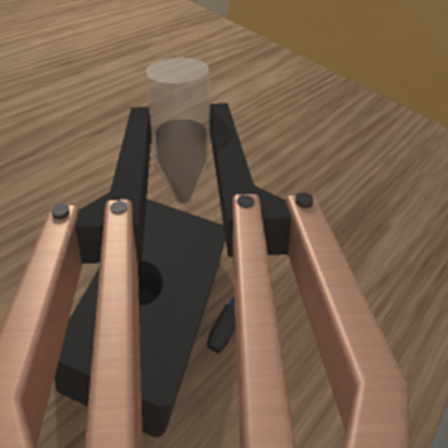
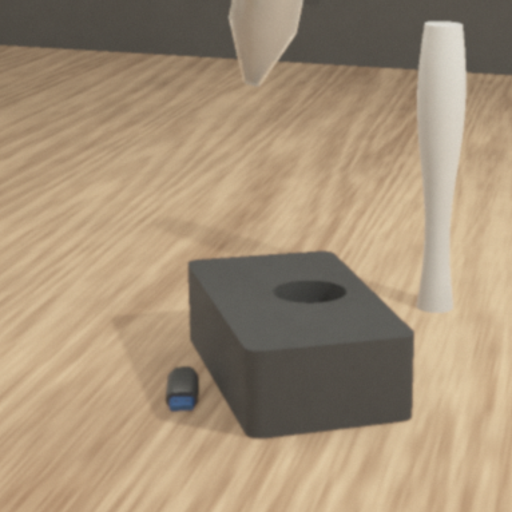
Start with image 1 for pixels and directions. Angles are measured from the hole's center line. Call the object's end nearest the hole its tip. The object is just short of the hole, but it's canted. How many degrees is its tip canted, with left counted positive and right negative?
-9.0°

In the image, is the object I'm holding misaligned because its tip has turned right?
Yes

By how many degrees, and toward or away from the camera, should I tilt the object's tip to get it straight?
7.1 degrees, away from the camera.

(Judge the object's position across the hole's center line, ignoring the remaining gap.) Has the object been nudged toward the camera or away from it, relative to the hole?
Toward it

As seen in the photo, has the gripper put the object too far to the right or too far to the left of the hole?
It has put it too far to the right.

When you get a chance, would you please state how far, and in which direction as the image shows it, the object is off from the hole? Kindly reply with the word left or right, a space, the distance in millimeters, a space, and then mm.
right 16.5 mm

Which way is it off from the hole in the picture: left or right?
Right
